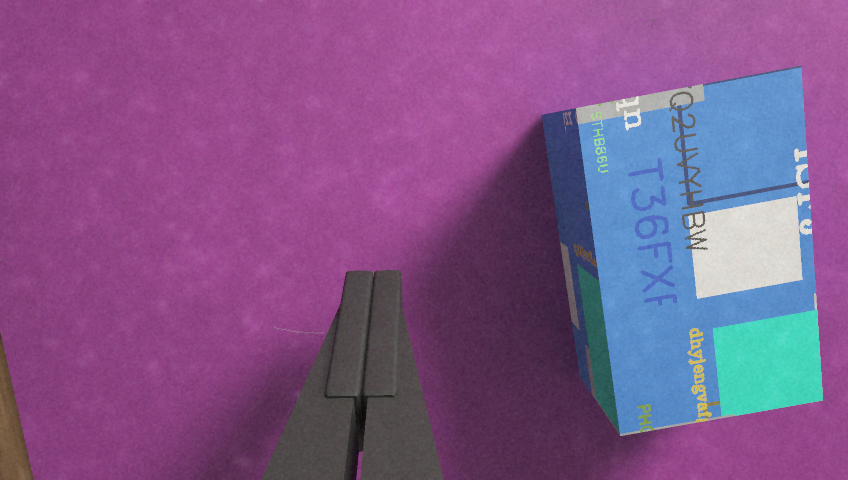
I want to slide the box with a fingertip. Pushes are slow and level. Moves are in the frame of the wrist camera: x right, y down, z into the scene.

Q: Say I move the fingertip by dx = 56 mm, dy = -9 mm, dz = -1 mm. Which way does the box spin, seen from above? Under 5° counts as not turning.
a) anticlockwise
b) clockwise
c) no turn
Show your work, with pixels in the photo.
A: The push goes from [375, 297] to [633, 255].
In the photo, it goes mostly right.
The center of mass is at [671, 247].
The push's line passes through the center of mass.
Pushing right, through the center of mass, slides it with almost no turn.
Answer: c

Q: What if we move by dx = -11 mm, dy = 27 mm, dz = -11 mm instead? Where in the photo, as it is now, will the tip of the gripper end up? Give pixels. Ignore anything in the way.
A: [316, 438]

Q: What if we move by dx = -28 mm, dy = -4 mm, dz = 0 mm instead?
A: [249, 277]
